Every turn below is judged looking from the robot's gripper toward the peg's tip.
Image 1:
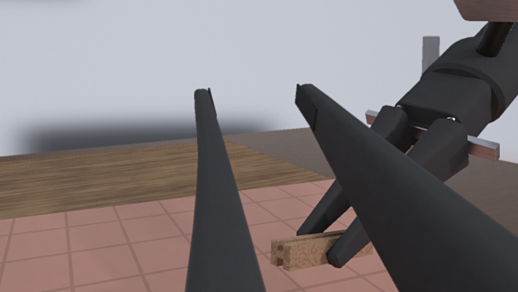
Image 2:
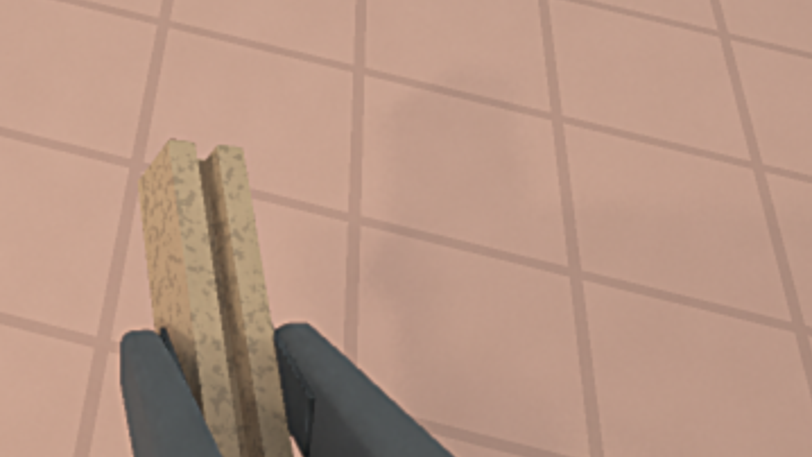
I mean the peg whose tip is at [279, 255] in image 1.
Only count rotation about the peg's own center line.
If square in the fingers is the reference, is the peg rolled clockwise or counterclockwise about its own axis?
Clockwise
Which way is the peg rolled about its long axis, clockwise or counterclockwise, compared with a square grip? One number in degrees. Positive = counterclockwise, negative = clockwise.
-15
